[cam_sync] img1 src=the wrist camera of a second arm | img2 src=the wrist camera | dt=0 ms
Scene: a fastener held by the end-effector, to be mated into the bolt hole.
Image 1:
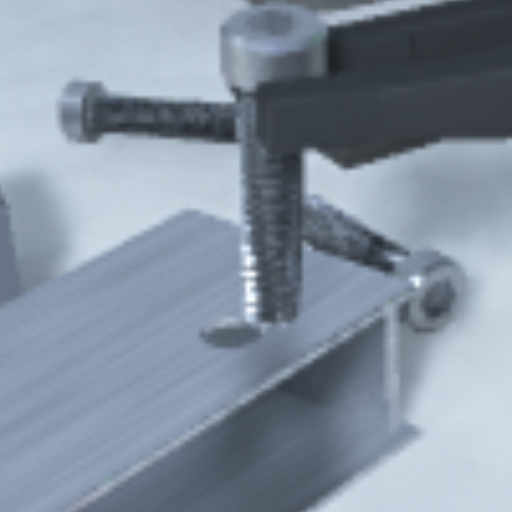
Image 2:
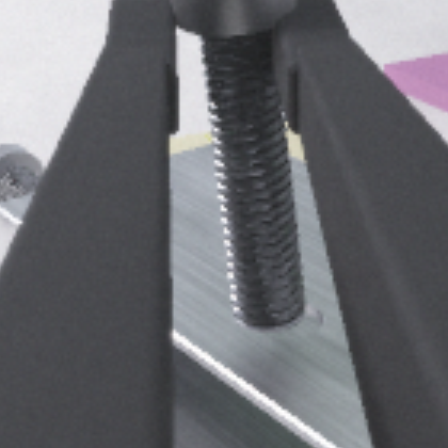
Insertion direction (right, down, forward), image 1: [0.11, 0.81, 0.58]
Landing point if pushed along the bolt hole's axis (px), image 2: (270, 341)
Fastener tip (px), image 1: (270, 311)
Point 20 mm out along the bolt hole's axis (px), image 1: (221, 221)
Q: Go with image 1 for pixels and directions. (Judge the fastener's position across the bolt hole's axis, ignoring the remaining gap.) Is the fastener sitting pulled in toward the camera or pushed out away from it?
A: Pulled in toward the camera, 1.7 mm.
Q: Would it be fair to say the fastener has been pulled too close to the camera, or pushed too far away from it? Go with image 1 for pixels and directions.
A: pulled
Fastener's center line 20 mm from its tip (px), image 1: (271, 202)
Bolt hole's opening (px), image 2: (286, 318)
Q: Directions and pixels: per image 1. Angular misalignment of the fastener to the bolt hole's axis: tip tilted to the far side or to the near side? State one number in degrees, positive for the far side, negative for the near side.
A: 5.1
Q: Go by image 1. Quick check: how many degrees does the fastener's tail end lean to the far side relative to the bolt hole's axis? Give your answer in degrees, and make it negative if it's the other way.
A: -5.1
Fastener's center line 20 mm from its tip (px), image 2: (254, 175)
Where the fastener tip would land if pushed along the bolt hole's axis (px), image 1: (271, 333)
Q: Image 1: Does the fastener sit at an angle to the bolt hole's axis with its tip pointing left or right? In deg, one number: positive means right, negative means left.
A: -4.3
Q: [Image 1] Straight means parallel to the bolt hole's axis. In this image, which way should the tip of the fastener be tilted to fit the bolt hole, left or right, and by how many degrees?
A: Right, 4.3 degrees
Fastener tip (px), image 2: (270, 313)
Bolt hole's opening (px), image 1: (231, 332)
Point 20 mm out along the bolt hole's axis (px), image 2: (285, 181)
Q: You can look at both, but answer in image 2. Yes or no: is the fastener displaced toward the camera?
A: Yes
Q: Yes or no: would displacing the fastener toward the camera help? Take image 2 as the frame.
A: No
